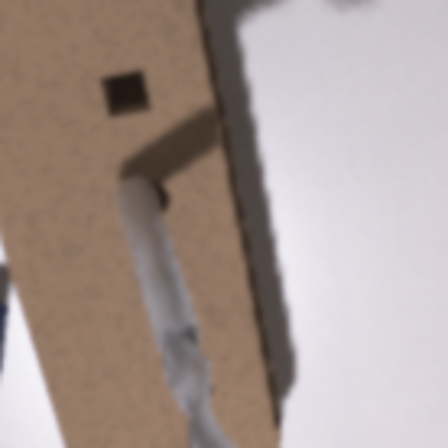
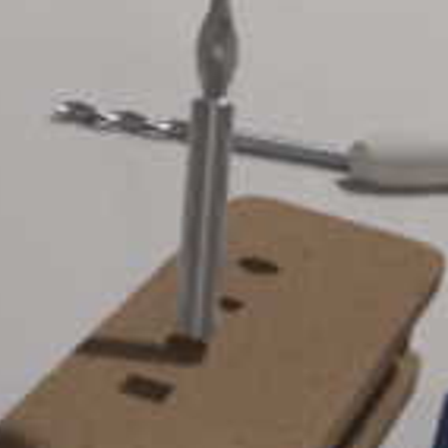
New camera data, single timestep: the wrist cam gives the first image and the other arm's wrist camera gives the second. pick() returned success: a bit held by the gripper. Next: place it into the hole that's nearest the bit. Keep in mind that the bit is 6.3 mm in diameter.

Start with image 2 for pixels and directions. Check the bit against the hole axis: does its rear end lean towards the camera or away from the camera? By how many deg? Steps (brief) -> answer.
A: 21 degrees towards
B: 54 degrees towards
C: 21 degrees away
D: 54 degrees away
If it were straight, the bit would be seen about 66° from end-on
It's seen about 87° from end-on
Its rear end leans 87 - 66 = 21° away from the camera, so its leading end points towards the camera
So: C
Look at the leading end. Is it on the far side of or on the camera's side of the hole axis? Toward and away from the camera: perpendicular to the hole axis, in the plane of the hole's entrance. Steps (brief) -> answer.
Image 2: leading end at (194, 339), hole at (186, 343)
Image 1: leading end at (133, 190), hole at (149, 199)
Let g be the gap along the axis, d the offset away from image 2's camera, and s the offset to the right in image 2
s ≈ 1.0 mm
In image 2 it looks 0.9 mm out along the axis: 0.91 g + 0.4 d = 0.9
In image 1 it looks -1.0 mm out along the axis: 0.4 g + 0.75 d + 0.53 s = -1.0
Solving: g = 2.5 mm, d = -3.4 mm
So: camera's side
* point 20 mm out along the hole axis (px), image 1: (140, 254)
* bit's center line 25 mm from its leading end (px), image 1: (166, 297)
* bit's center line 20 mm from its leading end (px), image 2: (205, 198)
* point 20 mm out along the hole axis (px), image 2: (211, 215)
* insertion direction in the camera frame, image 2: [-0.20, 0.91, 0.36]
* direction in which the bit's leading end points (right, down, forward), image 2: [-0.08, 1.00, 0.02]
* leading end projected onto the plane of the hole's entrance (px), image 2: (191, 354)
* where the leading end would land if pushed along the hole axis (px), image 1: (135, 185)
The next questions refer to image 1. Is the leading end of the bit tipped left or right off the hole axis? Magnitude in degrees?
17 degrees left
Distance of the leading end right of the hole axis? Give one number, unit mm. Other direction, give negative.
-2.8
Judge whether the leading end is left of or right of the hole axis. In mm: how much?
2.8 mm left
